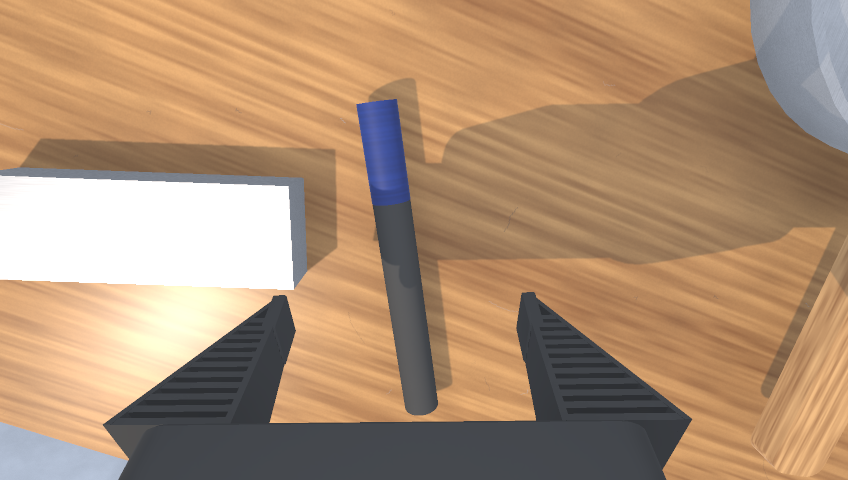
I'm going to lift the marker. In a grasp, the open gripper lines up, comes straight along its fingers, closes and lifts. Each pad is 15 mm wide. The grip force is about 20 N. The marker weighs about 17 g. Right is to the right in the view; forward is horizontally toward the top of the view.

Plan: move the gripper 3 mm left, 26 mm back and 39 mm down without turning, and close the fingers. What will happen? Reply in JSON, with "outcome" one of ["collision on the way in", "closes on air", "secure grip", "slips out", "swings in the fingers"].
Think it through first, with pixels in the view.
Open fingertips: (314, 326) and (491, 324)
Their height above the table: 7 mm
Way in: clear.
The fingers overlap it by 13 mm from their tips.
Width at the pads: 16 mm
Once gripped, the pads press on it head-on.
Weight: about 17 g
Center of mass: (401, 267)
The pads can hold that.
Answer: {"outcome": "secure grip"}

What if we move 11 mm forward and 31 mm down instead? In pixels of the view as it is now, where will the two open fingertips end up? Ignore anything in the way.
(310, 256) and (505, 254)
